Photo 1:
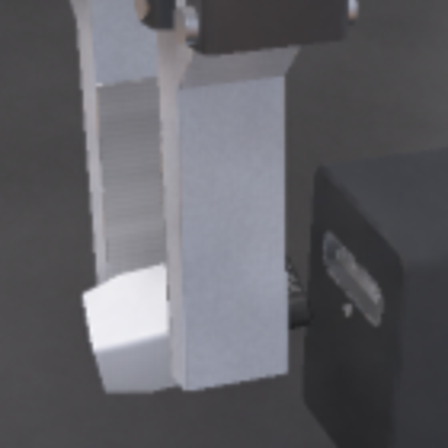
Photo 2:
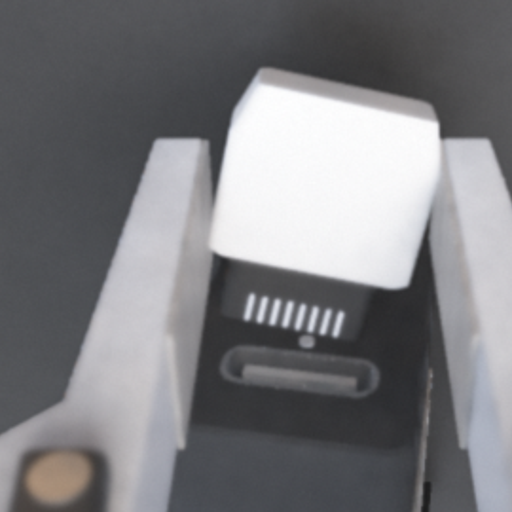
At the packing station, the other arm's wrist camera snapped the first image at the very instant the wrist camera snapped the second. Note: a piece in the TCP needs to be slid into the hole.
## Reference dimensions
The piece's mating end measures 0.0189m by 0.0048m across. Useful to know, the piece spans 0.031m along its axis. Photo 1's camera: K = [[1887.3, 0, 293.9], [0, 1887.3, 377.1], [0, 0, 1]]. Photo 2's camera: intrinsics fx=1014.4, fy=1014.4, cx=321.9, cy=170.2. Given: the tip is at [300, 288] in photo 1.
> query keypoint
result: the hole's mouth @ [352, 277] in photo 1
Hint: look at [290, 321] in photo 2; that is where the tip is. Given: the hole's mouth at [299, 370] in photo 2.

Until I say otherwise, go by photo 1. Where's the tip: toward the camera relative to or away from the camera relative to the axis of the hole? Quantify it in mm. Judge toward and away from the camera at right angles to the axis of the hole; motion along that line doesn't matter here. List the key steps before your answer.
Photo 1: tip at [300, 288], hole at [352, 277]
Photo 2: tip at [290, 321], hole at [299, 370]
Let g be the gap along the axis, d the offset away from photo 1's camera, and s the offset downward in photo 1
s ≈ 0.3 mm
In photo 1 it looks 7.7 mm out along the axis: 0.92 g + 0.38 d = 7.7
In photo 2 it looks -1.1 mm across the axis (right is positive): 0.94 d - 0.35 s = -1.1
Solving: g = 8.8 mm, d = -1.1 mm
=> toward, 1.1 mm

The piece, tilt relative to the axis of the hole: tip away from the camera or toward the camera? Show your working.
If it were straight, the piece would be seen about 69° from end-on
It's seen about 86° from end-on
Its tail end leans 86 - 69 = 17° away from the camera, so its tip points toward the camera
=> toward

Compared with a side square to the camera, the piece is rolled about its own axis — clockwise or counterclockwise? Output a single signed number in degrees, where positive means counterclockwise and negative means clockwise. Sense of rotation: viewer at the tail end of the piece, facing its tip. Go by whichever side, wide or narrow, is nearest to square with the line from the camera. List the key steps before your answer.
Across its tip, its midline runs from [297, 273] to [303, 302]
Square to the camera, that would run from [296, 272] to [304, 304]
So it's rolled about 24° clockwise
=> -24

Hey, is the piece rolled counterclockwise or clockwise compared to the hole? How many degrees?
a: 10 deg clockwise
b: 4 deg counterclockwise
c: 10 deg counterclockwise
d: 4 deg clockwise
c

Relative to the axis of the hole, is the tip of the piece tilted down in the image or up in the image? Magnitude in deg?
up, 5 deg

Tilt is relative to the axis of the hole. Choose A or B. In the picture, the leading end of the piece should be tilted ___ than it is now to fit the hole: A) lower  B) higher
A
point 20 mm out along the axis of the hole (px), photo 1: [226, 298]
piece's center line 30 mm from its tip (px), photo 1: [101, 340]
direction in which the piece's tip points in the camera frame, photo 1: [0.96, -0.26, 0.06]
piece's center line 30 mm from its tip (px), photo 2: [345, 103]
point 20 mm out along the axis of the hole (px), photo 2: [297, 250]
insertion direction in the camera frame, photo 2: [0.00, 0.84, 0.54]
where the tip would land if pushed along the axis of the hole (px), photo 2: [291, 371]
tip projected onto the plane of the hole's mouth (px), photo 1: [354, 279]

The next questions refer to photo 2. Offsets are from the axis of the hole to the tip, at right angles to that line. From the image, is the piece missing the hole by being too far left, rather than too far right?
Yes

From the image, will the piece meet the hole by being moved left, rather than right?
No
